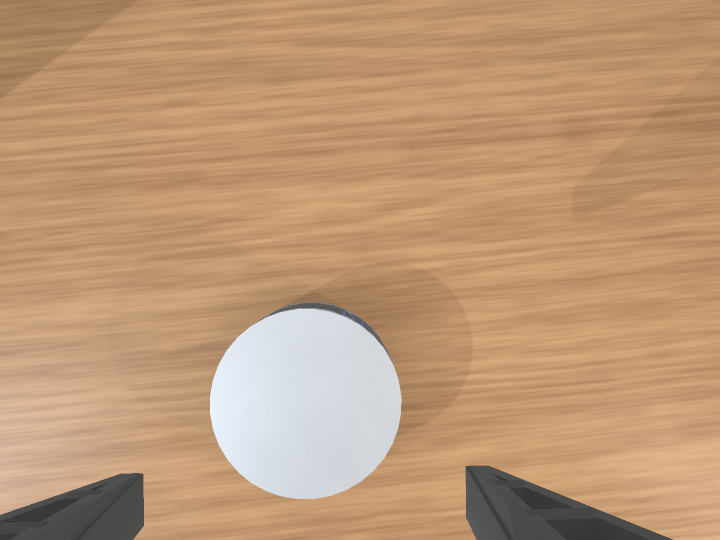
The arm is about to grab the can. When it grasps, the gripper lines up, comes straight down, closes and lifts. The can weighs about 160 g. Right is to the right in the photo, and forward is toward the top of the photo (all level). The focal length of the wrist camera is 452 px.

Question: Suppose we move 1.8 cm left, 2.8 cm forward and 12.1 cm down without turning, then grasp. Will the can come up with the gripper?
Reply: No.

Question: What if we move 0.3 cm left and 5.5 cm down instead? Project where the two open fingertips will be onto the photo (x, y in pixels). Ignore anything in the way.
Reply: (206, 416) and (416, 412)

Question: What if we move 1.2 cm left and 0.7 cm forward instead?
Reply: (88, 469) and (412, 462)

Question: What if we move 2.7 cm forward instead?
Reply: (143, 380) and (465, 374)
